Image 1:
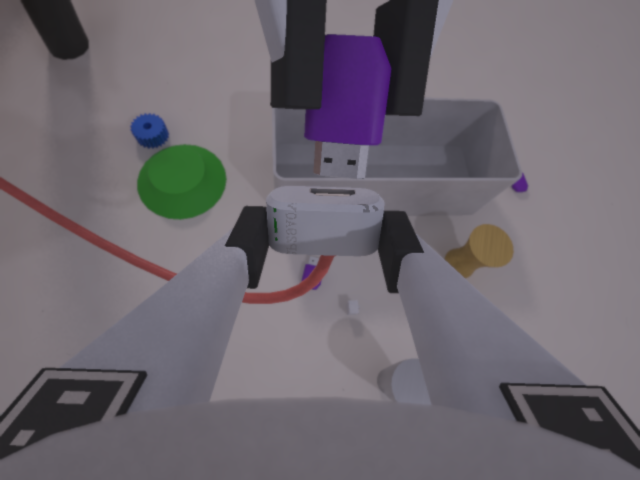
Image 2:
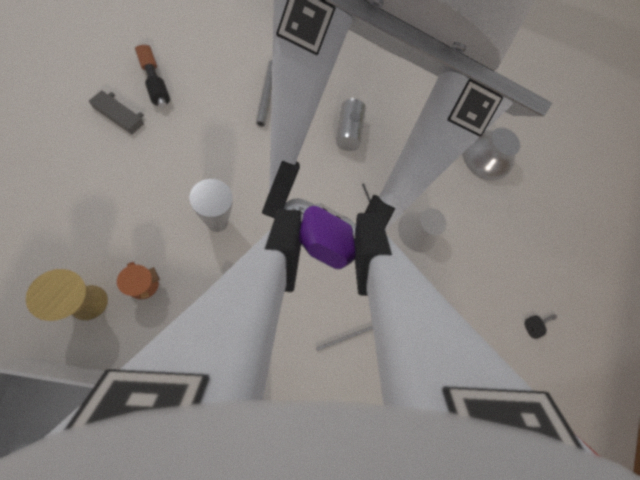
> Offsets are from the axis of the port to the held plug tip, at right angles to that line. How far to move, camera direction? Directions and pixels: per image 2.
13 mm away from the camera.
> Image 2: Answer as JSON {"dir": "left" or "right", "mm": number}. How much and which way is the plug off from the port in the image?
{"dir": "right", "mm": 8}
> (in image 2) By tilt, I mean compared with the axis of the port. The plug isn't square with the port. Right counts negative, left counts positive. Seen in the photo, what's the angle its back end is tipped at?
7.8°
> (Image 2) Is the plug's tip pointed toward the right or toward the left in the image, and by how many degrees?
Toward the right, 7.8°
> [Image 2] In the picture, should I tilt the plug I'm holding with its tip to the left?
Yes
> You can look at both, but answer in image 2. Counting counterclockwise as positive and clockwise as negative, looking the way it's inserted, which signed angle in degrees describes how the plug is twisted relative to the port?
-7.4°
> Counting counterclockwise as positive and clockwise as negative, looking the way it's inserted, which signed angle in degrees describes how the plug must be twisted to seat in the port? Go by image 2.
7.4°
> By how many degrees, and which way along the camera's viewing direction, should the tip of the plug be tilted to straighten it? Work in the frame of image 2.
6.9° away from the camera
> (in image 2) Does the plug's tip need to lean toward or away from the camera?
It needs to lean away from the camera.
